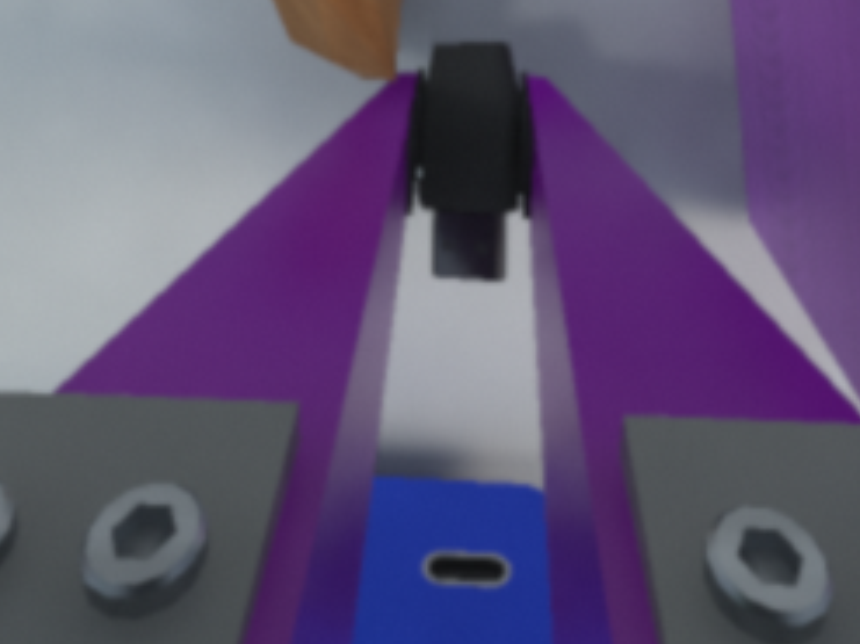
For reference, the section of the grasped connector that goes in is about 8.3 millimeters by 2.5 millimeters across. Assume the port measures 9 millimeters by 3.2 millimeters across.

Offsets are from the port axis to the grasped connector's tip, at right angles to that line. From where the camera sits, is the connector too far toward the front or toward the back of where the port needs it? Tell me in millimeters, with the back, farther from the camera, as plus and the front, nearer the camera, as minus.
-1.1 mm
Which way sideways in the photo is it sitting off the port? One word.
left
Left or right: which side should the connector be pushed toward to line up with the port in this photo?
right
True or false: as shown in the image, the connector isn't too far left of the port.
False
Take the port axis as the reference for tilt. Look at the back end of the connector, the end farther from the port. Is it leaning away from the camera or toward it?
Away
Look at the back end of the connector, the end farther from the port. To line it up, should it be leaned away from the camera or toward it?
Toward it
